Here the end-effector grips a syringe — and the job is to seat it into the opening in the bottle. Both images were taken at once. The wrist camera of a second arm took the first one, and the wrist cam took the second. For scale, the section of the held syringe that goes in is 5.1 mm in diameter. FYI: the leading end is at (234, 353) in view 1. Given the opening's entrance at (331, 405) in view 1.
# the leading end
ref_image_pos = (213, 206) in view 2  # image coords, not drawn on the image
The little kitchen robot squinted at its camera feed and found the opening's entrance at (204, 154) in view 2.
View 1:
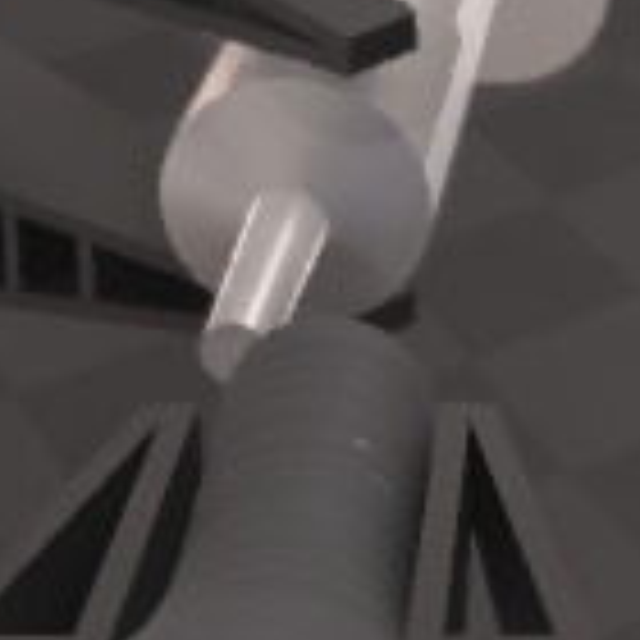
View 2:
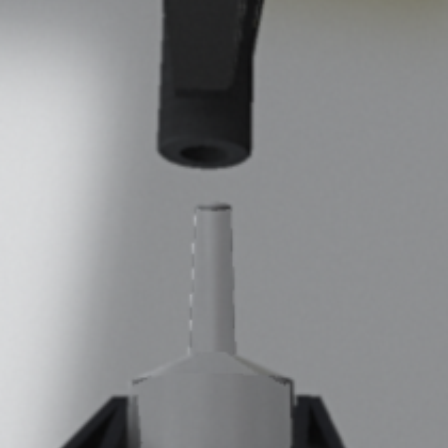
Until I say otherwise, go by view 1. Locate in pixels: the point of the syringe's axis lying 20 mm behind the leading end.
(295, 203)
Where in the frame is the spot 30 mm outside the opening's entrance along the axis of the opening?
(377, 163)
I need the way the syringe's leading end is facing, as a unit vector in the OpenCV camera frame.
[-0.06, 0.37, -0.93]
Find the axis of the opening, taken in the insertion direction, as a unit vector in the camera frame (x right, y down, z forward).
[0.00, 0.38, -0.92]
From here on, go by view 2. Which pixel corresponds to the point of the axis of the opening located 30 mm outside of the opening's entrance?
(195, 402)
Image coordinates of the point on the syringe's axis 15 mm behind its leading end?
(212, 338)
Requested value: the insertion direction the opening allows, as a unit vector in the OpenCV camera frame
[0.00, -0.96, 0.28]
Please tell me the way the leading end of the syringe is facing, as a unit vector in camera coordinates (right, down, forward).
[-0.02, -0.98, 0.22]
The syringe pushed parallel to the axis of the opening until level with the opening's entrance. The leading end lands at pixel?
(215, 134)
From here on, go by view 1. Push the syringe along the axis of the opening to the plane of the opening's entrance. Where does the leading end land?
(212, 434)
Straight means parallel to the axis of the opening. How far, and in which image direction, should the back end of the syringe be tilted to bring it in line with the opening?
4° to the left
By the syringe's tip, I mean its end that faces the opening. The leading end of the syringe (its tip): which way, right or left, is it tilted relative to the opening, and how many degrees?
Left, 4°
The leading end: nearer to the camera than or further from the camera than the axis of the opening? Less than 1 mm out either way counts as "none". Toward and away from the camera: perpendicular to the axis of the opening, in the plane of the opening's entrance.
further
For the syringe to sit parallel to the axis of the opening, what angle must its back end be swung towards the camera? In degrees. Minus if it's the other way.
0
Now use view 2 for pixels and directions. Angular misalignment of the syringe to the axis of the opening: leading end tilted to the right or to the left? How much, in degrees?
1° left
